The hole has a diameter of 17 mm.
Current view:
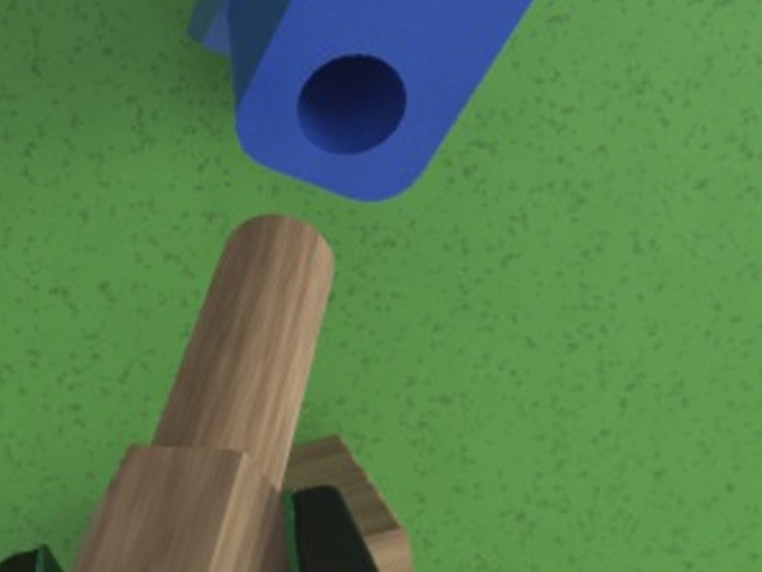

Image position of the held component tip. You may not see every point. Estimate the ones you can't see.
[277, 264]
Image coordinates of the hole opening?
[351, 106]
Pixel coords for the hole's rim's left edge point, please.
[297, 116]
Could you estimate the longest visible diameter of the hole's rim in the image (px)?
112 px
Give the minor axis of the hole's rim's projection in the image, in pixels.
97 px
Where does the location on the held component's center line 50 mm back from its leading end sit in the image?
[206, 495]
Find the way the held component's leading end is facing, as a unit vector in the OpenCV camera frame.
[0.23, -0.69, 0.69]
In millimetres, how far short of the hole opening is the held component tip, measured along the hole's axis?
26.6 mm
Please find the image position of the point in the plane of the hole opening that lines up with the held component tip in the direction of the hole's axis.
[267, 166]
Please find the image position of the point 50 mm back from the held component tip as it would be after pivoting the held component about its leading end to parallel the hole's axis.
[303, 513]
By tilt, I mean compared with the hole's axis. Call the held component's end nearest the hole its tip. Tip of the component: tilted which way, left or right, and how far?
13° to the right
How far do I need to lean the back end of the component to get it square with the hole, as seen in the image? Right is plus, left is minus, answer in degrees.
13°
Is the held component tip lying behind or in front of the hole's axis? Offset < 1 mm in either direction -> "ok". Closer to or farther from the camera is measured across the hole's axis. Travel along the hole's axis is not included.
behind
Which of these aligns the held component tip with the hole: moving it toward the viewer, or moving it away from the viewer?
toward
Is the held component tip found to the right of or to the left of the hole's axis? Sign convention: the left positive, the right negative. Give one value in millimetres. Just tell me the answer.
14.4
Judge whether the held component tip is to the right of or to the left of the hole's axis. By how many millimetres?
left, 14.4 mm
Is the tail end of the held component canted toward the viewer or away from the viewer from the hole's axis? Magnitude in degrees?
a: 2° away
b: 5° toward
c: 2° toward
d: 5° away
b
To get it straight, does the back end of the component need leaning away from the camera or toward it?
Away from the camera
